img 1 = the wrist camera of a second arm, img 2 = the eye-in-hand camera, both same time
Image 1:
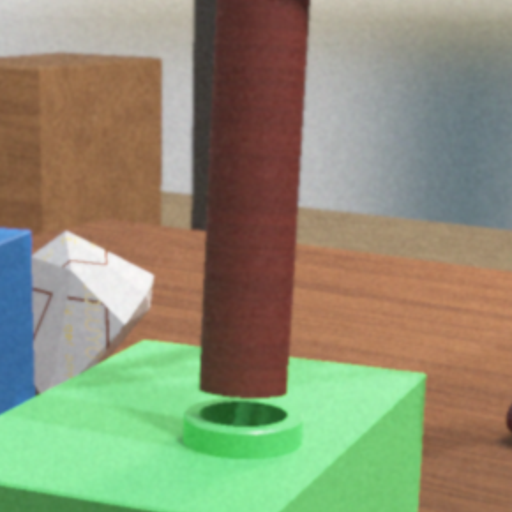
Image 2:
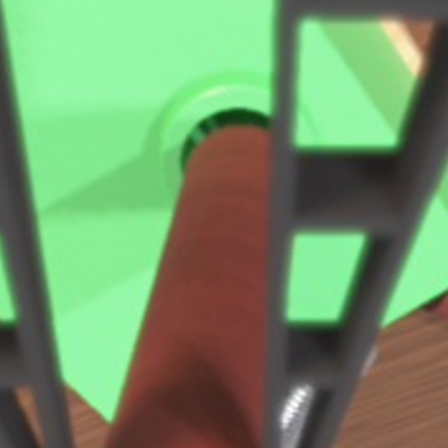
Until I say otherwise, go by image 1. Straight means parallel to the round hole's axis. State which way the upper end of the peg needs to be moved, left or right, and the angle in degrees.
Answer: Left, 2 degrees
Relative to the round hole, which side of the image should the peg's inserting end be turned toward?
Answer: Right
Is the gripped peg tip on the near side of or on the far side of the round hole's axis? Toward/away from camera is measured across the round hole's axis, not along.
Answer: near side
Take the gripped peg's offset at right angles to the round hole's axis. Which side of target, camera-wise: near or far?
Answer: Near.
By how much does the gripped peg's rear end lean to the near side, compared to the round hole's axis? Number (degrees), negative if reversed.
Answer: -7
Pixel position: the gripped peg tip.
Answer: [242, 391]
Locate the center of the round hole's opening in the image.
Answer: [243, 413]
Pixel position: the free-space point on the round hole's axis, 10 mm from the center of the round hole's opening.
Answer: [244, 365]
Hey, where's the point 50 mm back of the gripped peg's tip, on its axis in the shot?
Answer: [256, 132]
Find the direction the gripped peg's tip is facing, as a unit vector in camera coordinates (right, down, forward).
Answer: [-0.04, 0.98, 0.19]
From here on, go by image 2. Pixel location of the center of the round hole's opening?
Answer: [238, 163]
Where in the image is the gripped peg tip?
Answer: [242, 183]
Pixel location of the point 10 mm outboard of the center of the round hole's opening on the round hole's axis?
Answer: [238, 197]
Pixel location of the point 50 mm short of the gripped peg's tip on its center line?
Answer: [206, 360]
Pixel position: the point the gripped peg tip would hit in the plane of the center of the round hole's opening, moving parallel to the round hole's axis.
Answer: [242, 167]
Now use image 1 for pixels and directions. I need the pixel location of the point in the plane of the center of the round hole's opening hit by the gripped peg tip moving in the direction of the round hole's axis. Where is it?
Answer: [242, 414]
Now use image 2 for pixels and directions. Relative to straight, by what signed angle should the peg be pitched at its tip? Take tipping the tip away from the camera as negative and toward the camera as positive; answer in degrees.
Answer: +5°
